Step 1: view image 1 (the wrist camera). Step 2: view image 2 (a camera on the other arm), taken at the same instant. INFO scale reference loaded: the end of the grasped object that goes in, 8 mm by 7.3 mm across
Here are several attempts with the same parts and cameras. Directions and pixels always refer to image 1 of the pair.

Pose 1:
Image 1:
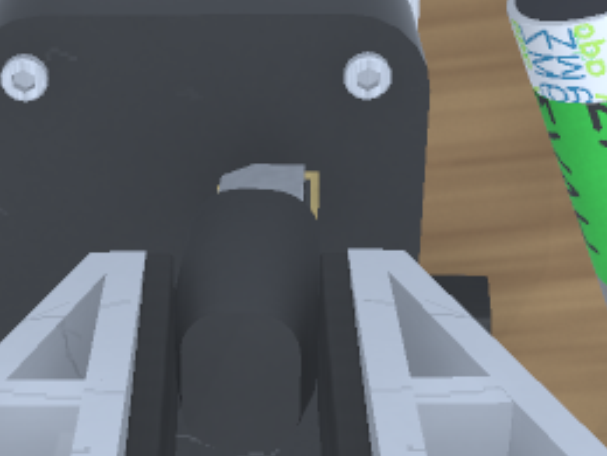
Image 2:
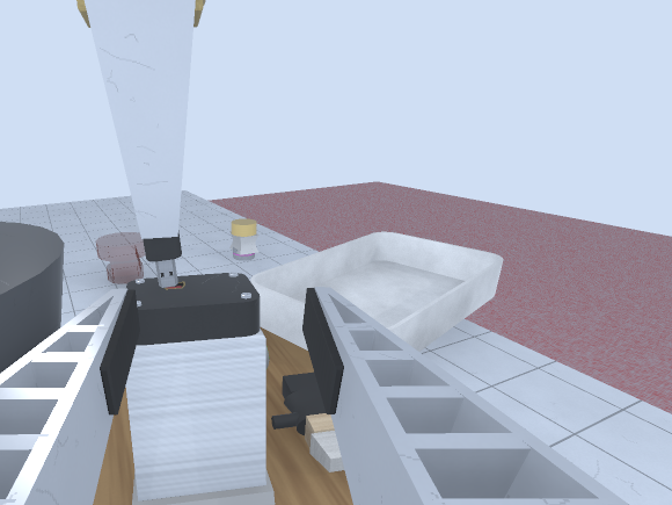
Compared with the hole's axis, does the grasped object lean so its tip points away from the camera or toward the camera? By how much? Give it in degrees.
5° away
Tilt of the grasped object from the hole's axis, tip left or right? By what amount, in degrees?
4° right
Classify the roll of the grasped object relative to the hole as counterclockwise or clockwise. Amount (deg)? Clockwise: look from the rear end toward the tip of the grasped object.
0°
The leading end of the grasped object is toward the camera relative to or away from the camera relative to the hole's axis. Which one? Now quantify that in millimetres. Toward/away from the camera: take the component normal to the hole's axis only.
2.1 mm toward

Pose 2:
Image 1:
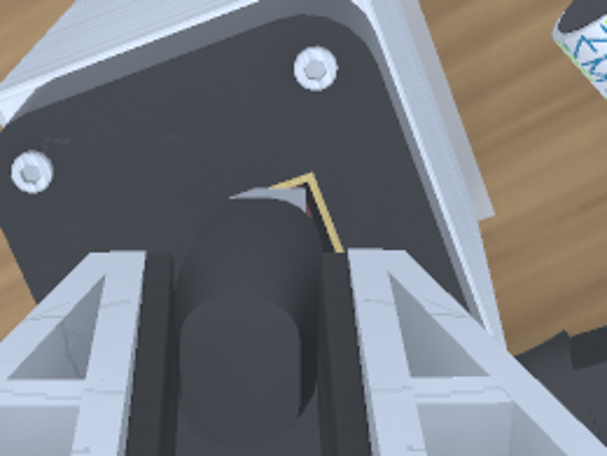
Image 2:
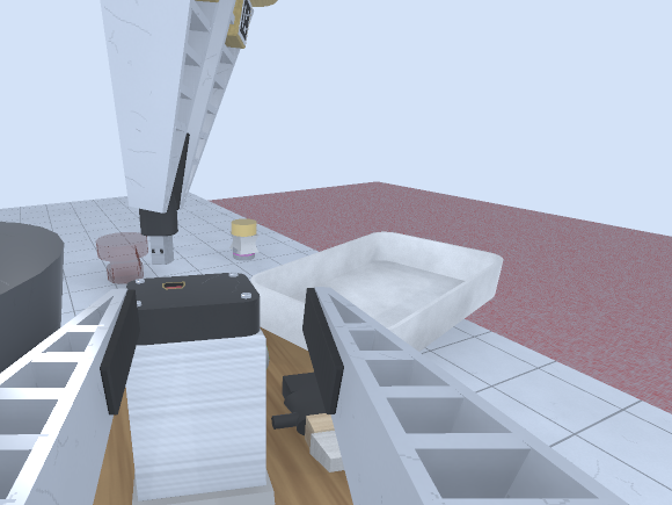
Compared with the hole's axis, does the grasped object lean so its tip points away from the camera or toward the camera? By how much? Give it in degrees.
0°
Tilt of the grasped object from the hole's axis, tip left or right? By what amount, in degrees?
0°
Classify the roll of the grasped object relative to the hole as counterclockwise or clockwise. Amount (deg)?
21° clockwise
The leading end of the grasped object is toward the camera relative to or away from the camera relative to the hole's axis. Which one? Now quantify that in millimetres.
3.7 mm toward
